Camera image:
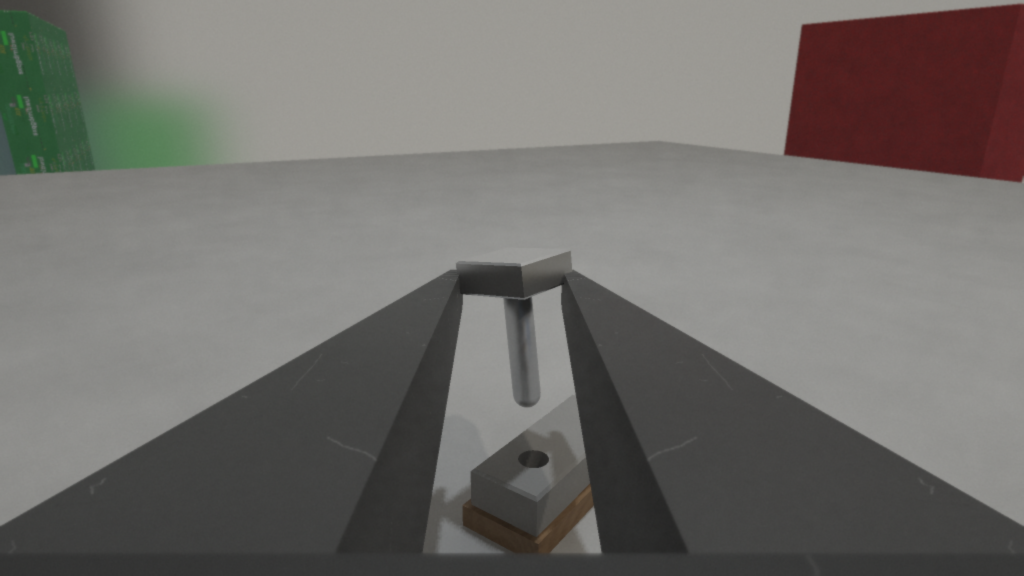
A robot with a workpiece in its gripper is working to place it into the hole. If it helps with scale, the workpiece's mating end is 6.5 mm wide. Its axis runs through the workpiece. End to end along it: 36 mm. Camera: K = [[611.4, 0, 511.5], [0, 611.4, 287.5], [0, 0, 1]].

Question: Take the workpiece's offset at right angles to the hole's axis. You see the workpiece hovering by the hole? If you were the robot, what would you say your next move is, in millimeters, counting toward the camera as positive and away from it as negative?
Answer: +7 mm
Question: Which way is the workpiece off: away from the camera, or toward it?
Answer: away
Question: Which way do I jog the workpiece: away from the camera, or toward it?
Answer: toward
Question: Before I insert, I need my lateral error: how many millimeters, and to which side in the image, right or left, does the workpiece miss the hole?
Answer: 1 mm, left
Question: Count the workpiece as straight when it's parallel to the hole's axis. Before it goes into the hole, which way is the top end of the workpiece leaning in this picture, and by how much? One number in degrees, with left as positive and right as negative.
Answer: 6°
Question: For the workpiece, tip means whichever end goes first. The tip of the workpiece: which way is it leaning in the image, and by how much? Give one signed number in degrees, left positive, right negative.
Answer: -6°
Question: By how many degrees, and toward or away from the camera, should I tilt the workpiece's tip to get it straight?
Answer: 6 degrees, away from the camera.
